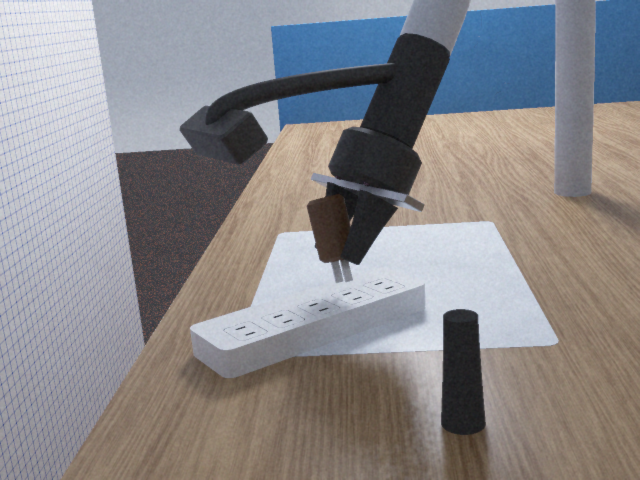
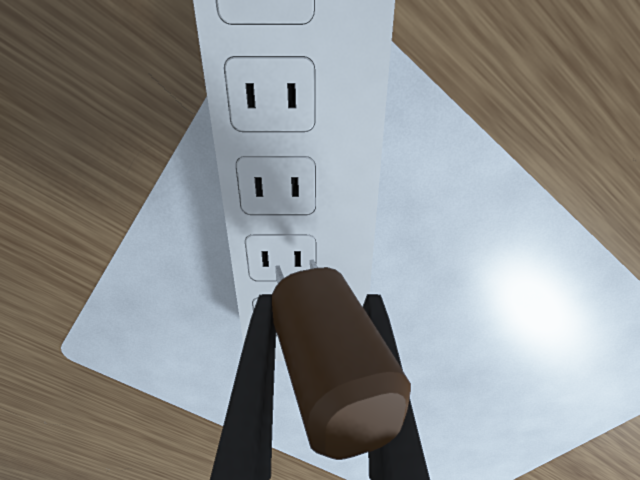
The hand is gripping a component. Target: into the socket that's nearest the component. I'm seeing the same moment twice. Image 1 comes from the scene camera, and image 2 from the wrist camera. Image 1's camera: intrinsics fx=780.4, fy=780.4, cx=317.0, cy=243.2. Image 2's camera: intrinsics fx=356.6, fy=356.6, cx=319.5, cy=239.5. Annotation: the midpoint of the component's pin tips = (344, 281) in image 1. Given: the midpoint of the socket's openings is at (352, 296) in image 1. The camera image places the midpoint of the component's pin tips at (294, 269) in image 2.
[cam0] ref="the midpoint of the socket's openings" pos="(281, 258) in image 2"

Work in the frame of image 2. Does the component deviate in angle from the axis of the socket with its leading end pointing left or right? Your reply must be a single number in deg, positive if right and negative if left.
-18
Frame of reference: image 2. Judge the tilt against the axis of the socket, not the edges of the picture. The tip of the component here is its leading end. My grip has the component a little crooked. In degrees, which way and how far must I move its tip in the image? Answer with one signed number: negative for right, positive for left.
-18°
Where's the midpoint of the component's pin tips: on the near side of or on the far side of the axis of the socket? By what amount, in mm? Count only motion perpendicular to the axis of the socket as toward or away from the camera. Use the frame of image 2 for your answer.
near side, 2.9 mm
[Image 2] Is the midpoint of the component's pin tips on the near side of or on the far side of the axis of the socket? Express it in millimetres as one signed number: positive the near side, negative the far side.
2.9
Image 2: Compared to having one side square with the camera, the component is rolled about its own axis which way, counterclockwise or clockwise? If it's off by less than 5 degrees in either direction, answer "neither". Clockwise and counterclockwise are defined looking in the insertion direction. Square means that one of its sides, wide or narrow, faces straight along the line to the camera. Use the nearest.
clockwise
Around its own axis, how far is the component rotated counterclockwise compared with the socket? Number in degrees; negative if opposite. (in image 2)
0
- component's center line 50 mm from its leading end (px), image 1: (328, 215)
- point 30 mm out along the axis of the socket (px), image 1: (349, 257)
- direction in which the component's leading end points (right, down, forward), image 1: [0.23, 0.97, 0.03]
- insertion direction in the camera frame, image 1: [0.08, 0.95, 0.29]
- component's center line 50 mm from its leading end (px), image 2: (344, 379)
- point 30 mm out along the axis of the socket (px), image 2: (272, 309)
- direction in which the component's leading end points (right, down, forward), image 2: [-0.30, -0.48, 0.82]
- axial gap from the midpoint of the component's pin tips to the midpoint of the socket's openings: 10.0 mm
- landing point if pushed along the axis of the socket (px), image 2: (296, 254)
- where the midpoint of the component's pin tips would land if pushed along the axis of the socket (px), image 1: (345, 294)
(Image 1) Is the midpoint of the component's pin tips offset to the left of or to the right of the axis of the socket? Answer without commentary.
left
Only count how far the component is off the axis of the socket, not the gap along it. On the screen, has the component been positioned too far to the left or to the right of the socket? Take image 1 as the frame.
It has been positioned too far to the left.
